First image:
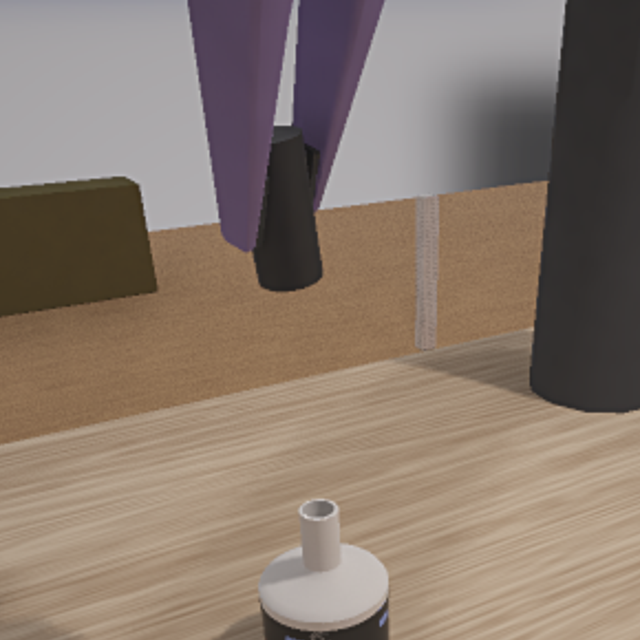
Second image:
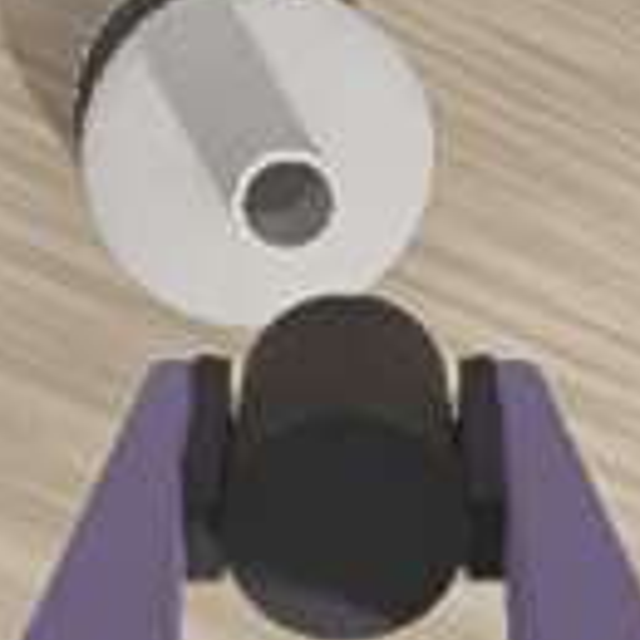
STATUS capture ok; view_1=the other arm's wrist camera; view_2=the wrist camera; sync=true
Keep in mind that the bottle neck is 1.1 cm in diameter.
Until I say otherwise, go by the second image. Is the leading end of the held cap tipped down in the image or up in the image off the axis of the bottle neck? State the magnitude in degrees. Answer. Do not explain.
0°
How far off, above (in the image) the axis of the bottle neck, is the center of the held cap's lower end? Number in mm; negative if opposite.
-0.2
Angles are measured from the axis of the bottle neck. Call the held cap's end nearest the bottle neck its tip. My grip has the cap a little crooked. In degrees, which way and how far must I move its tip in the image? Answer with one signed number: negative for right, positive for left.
9°
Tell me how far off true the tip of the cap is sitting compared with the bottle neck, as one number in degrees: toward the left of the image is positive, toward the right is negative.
-9°
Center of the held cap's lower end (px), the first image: (291, 278)
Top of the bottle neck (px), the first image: (318, 508)
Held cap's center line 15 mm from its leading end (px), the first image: (279, 210)
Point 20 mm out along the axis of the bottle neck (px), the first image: (313, 443)
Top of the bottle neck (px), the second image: (288, 204)
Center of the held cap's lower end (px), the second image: (344, 390)
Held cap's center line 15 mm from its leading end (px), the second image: (344, 454)
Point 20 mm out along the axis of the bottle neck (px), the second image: (316, 250)
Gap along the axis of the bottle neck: 63.5 mm
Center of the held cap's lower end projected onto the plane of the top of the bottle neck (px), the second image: (247, 207)
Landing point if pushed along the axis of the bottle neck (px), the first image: (310, 515)
